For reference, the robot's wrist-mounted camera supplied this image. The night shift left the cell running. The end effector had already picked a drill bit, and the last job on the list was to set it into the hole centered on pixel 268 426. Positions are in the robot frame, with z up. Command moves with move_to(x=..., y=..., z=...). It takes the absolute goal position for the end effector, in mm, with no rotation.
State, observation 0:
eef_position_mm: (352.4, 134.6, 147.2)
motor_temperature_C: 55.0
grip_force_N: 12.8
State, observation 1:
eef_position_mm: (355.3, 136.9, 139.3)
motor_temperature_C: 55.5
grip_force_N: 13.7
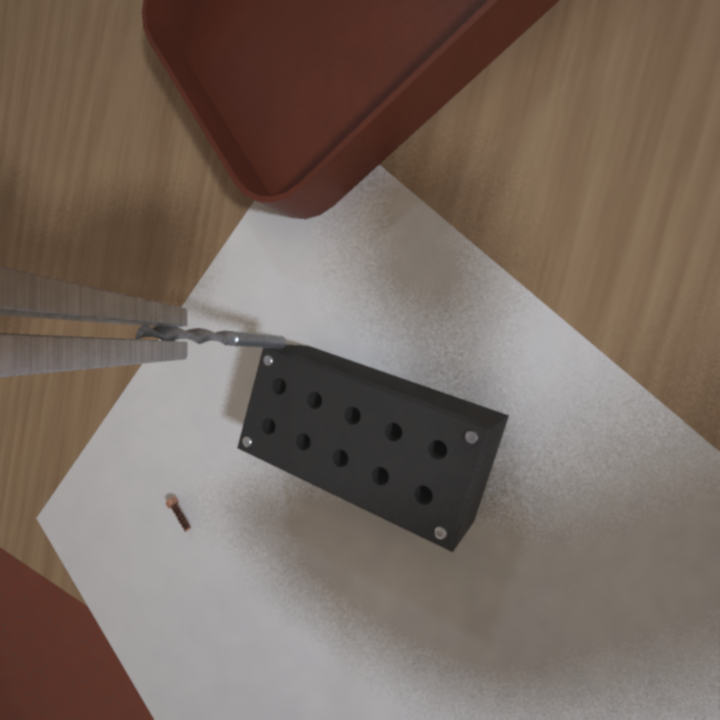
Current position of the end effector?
(355.3, 136.9, 139.3)
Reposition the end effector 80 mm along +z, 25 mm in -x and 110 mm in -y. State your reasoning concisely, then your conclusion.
Now at (355.3, 136.9, 139.3)
Move by (-25.0, -110.0, 80.0)
x: 355.3 - 25.0 = 330.3
y: 136.9 - 110.0 = 26.9
z: 139.3 + 80.0 = 219.3
So: move_to(x=330.3, y=26.9, z=219.3)
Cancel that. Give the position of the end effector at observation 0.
(352.4, 134.6, 147.2)
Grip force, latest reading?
13.7 N
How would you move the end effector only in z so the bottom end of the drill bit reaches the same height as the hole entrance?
move_to(x=355.3, y=136.9, z=138.0)
